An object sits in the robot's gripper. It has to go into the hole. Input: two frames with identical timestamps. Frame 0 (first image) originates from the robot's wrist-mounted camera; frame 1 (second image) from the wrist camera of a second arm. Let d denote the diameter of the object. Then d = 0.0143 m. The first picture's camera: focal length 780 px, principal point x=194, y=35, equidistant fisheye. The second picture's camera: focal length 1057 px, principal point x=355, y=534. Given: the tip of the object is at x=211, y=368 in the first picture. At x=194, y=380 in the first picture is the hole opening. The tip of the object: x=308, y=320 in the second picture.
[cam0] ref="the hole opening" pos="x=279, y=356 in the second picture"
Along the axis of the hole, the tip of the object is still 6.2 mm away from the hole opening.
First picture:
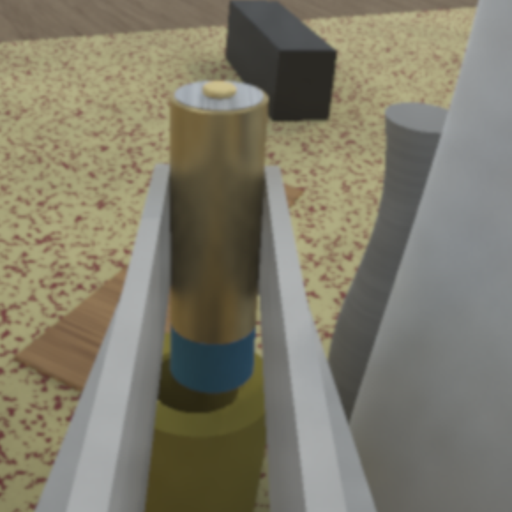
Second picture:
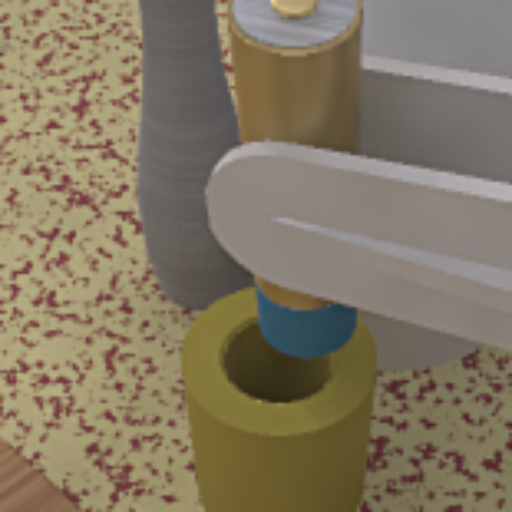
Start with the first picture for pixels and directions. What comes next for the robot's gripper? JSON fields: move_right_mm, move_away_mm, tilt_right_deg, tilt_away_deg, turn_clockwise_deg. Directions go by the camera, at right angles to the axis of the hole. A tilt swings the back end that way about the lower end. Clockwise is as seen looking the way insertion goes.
{"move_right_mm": -2.9, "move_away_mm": 3.4, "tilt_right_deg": 3, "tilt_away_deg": -1, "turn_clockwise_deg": 0}
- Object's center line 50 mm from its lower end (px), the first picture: x=219, y=94
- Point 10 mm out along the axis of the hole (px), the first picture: x=197, y=337
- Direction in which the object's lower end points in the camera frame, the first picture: [-0.01, 0.97, 0.25]
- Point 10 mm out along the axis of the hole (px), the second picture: x=278, y=309
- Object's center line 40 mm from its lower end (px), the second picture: x=298, y=87
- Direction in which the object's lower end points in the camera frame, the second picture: [-0.01, 0.48, 0.88]
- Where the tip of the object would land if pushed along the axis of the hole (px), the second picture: x=307, y=349
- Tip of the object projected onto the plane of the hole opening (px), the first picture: x=209, y=393
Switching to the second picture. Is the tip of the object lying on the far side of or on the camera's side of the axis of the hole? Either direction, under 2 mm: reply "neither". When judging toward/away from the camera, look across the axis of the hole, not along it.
neither
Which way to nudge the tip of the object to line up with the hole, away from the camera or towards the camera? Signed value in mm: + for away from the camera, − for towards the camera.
-1.5
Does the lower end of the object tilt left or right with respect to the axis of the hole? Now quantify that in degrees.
Right, 2 deg
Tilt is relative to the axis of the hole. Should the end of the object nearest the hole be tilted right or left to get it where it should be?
left
